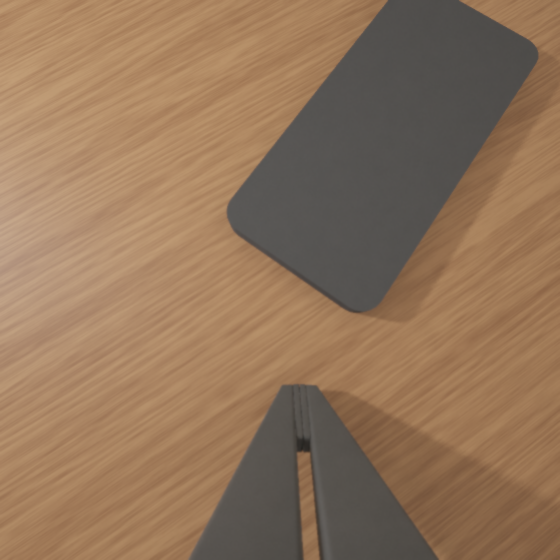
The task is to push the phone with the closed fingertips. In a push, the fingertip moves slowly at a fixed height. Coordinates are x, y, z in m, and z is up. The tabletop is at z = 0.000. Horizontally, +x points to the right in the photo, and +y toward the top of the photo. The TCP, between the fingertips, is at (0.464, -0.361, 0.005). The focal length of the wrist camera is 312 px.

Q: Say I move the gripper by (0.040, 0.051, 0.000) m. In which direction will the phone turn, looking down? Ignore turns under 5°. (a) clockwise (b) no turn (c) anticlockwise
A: c

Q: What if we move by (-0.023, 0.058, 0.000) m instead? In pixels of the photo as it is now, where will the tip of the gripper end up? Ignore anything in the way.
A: (246, 253)

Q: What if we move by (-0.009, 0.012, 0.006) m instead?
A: (277, 361)

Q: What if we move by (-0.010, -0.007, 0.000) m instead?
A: (273, 408)
